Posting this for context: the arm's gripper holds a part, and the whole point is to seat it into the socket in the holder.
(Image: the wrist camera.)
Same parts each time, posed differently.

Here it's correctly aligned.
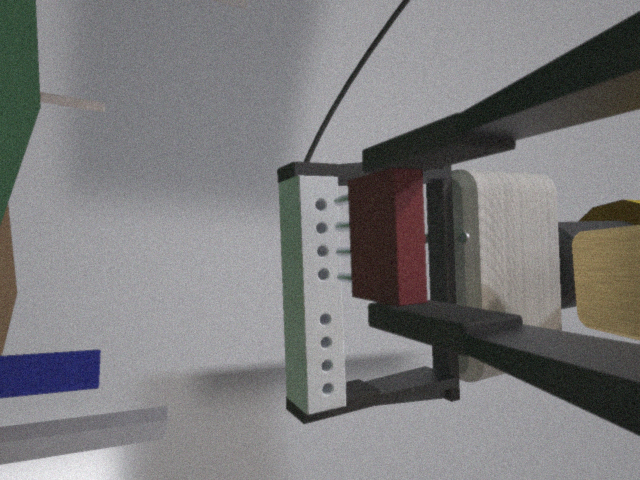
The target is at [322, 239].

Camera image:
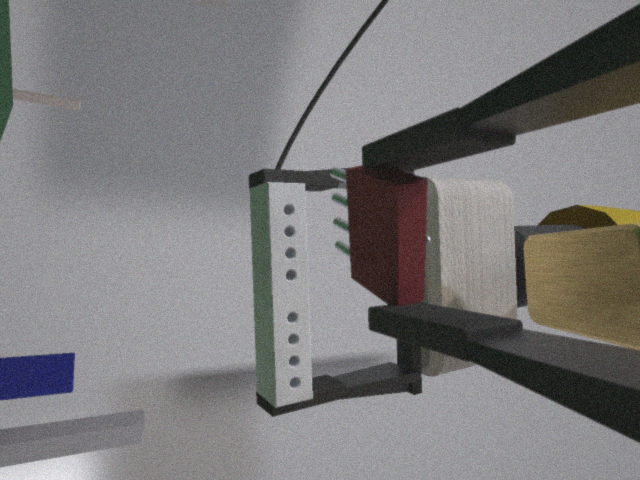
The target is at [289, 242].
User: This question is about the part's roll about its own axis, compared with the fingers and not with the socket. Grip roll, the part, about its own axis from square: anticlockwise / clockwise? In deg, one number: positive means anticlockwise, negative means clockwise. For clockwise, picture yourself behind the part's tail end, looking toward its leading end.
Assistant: 13
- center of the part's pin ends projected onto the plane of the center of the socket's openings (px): [297, 215]
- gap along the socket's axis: 28.1 mm

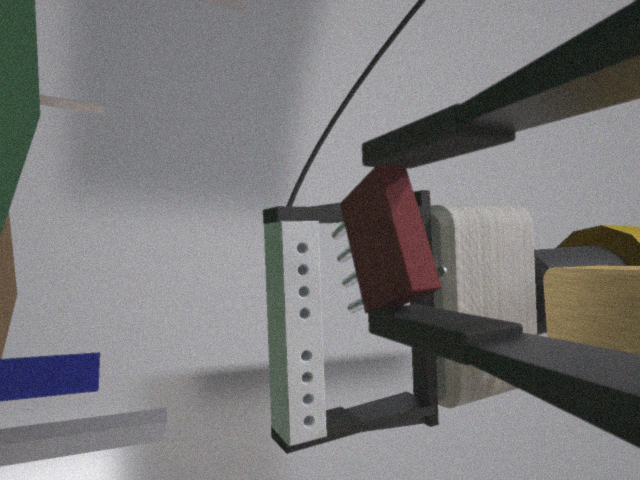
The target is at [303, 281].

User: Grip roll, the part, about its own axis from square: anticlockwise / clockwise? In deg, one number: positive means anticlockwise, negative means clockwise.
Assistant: 0

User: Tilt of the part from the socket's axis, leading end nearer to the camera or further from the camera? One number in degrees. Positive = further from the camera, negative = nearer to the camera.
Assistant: 4
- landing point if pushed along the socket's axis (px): [309, 267]
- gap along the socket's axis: 26.2 mm

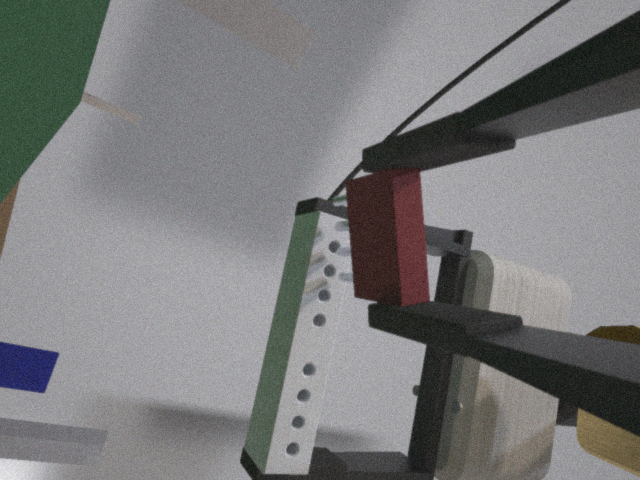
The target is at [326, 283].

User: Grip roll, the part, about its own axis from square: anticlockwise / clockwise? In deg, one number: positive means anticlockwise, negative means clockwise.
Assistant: 3

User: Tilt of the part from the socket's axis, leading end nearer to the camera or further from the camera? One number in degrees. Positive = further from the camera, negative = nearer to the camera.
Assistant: 1
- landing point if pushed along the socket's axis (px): [334, 239]
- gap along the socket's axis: 3.7 mm

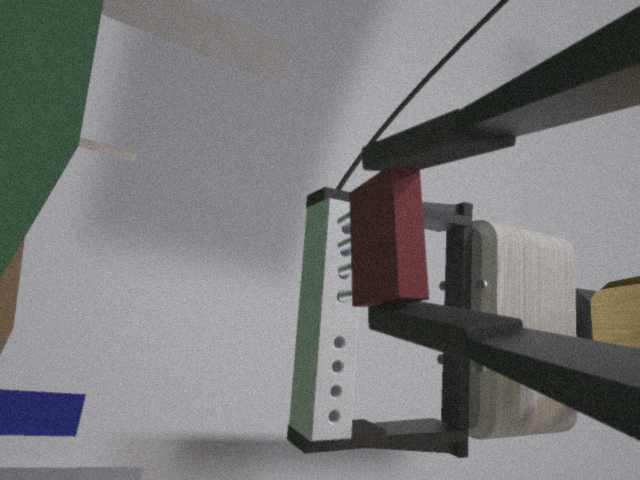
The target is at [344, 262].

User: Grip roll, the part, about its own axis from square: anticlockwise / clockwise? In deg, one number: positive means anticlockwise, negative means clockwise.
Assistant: -7
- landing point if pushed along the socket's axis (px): [324, 261]
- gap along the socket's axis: 12.8 mm

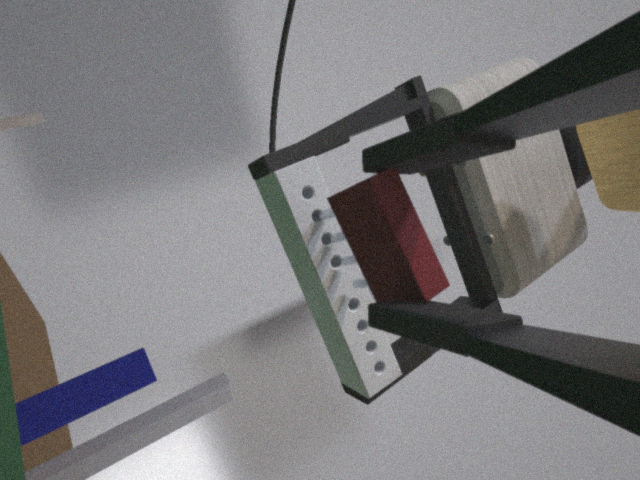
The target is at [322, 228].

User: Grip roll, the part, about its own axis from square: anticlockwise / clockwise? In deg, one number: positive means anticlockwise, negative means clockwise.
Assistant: 23
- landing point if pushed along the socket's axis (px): [336, 249]
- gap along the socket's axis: 2.8 mm

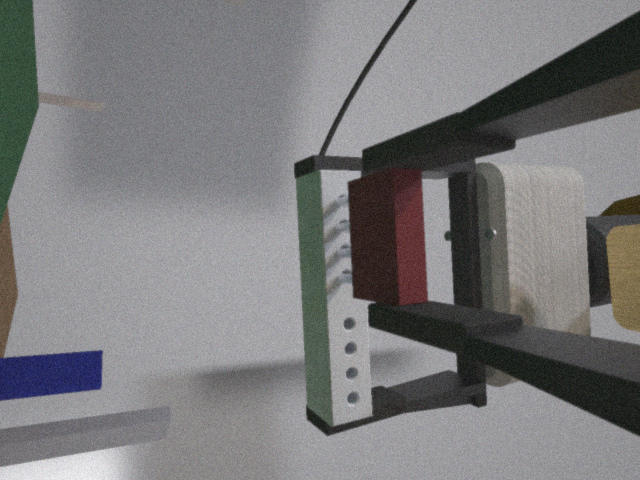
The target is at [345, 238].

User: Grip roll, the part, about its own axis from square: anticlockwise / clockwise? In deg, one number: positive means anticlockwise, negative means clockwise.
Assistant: 0

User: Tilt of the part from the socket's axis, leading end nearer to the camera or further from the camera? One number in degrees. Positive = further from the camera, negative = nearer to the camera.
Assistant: 1
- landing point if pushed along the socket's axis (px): [339, 240]
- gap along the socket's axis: 0.6 mm

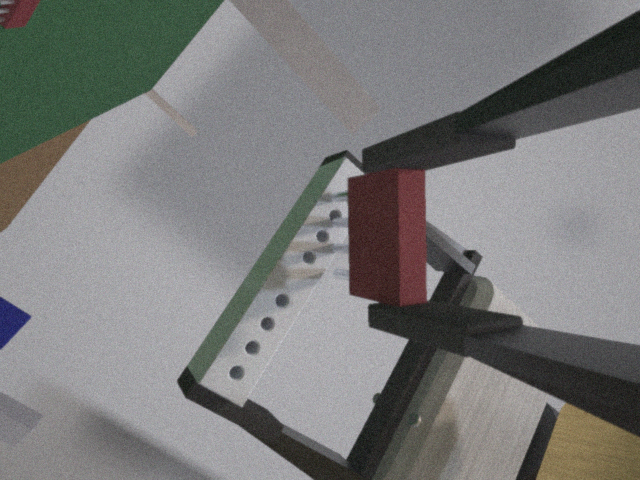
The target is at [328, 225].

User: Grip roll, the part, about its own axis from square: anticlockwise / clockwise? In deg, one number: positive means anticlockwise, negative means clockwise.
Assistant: 0

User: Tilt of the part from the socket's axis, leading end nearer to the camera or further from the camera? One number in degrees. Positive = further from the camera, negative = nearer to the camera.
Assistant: -3
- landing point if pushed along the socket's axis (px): [335, 235]
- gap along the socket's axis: 0.7 mm
